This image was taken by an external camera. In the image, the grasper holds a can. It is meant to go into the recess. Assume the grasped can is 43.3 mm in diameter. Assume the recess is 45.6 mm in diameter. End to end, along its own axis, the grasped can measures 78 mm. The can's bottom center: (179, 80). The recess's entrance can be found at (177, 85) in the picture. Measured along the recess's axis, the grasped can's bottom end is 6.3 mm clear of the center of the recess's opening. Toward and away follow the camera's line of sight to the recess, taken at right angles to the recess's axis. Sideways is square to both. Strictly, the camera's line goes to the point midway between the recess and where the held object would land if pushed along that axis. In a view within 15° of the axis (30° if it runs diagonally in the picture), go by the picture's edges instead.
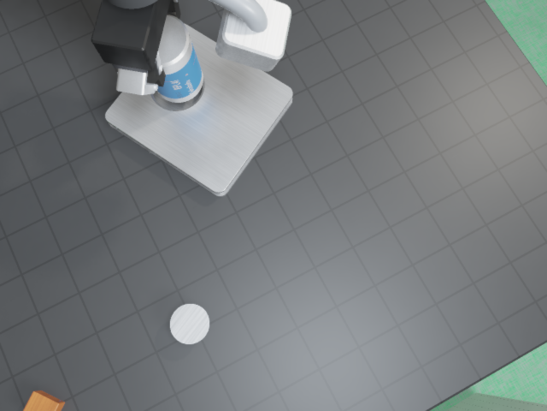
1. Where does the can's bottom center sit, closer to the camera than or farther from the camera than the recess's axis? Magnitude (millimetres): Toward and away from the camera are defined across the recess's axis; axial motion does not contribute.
farther, 0.9 mm

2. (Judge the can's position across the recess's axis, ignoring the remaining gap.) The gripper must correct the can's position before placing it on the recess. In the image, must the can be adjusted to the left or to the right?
To the left

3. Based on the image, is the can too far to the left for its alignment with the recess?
No

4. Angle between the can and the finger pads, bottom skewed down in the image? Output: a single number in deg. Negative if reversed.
-3

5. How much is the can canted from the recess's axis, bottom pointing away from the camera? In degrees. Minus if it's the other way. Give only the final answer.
4

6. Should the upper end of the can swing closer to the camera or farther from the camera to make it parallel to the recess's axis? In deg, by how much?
farther, 4 degrees
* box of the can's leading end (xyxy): [157, 59, 201, 101]
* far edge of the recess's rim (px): (169, 64)
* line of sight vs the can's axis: 25 degrees
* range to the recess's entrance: 52.6 cm
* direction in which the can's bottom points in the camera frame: [0.02, 0.18, 0.98]
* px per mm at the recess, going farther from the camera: 1.0
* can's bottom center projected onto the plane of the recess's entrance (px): (180, 83)
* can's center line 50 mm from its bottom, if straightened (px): (168, 50)
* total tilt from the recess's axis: 5 degrees
